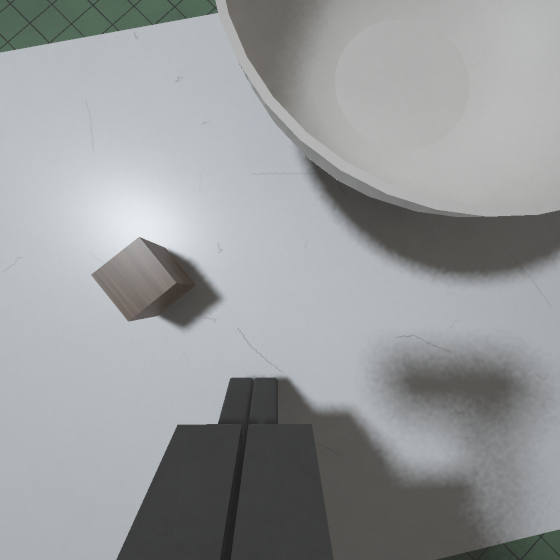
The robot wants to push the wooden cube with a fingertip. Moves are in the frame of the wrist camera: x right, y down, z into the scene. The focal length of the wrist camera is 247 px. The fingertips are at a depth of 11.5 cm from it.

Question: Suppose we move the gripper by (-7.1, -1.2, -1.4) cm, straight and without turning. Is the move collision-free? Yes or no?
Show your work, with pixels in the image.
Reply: Path of the gripper's tip: (254, 387) to (77, 372)
Height above the table: 0.6 cm to 1.9 cm
Nothing is in the way.
Answer: Yes

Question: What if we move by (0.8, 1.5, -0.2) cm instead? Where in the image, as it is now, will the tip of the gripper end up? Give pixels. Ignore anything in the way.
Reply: (272, 421)

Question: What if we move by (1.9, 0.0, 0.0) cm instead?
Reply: (294, 386)
